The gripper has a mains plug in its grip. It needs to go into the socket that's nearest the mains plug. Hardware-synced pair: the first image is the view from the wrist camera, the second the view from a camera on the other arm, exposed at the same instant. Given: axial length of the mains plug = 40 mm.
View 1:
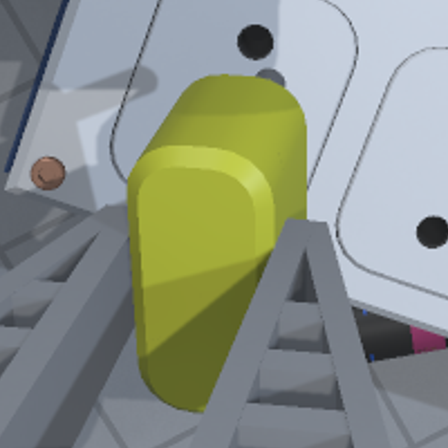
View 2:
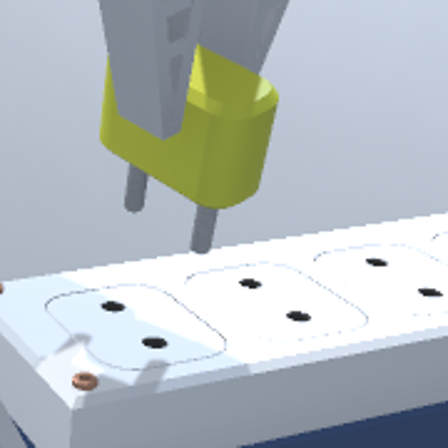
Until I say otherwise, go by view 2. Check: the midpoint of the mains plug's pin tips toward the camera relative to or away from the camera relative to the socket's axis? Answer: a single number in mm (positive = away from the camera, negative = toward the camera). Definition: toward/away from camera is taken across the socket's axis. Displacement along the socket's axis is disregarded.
+3

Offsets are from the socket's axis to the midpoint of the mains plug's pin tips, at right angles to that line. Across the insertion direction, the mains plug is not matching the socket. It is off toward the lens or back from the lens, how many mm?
Back from the lens, 3 mm.

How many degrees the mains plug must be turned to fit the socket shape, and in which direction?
19° clockwise

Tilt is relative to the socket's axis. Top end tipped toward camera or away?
toward

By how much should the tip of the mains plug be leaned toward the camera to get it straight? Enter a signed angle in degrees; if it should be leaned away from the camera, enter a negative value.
16°

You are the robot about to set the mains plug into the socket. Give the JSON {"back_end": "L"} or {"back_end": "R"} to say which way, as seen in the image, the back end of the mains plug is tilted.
{"back_end": "R"}

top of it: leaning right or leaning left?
right
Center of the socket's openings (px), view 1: (234, 99)
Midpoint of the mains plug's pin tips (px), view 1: (271, 144)
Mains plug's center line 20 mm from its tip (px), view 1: (239, 211)
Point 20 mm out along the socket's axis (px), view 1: (229, 128)
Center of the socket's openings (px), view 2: (133, 324)
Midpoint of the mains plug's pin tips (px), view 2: (166, 228)
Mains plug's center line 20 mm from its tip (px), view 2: (178, 151)
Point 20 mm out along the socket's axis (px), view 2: (140, 240)
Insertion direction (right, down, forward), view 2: [-0.01, 0.89, 0.45]
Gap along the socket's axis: 22 mm
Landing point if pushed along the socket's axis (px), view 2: (157, 319)
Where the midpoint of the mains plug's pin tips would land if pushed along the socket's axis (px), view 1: (272, 111)

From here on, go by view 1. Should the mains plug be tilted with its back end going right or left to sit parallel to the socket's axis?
Right
